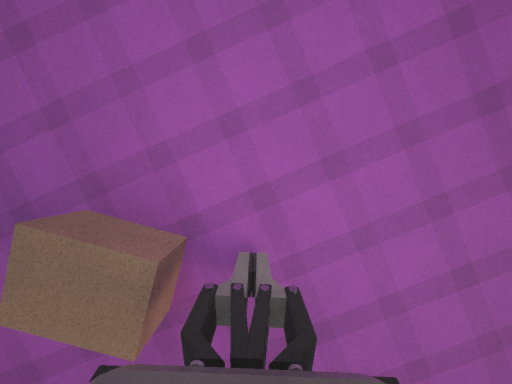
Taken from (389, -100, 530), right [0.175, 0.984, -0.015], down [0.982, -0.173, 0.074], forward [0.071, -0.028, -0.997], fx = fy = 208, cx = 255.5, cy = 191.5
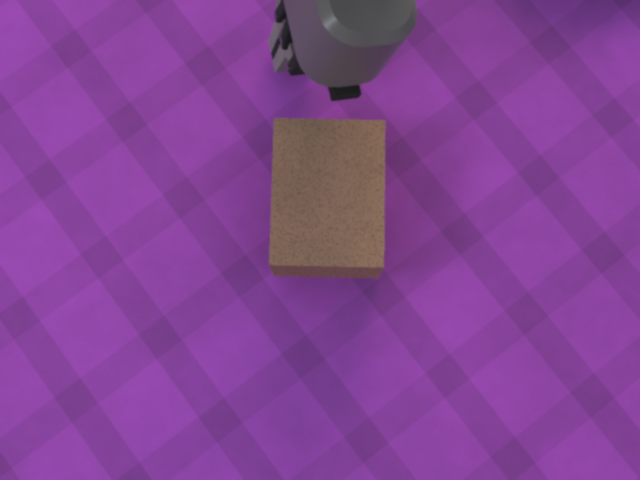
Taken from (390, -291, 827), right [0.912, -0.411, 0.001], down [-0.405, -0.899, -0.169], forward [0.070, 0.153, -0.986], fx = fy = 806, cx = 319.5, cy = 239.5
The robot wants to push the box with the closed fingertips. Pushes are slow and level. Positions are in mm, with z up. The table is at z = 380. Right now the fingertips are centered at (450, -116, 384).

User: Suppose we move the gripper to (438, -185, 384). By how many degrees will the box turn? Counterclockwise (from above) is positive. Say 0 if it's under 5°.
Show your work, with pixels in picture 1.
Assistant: The push goes from (253, 265) to (156, 263).
In picture 1, it goes mostly left.
The center of mass is at (106, 274). Projected to the push's height, it's at (124, 262).
The push's line passes through the center of mass.
Pushing left, through the center of mass, slides it with almost no turn.
Answer: 0
